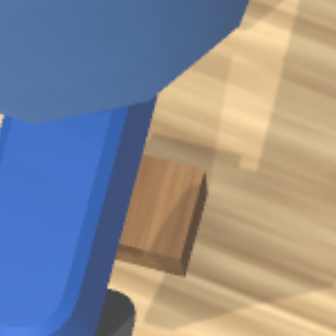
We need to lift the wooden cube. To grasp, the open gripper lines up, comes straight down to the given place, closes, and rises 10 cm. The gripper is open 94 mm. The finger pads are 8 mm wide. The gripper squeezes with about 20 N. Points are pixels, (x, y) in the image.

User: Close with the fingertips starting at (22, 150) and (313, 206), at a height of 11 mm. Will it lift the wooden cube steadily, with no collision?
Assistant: Yes
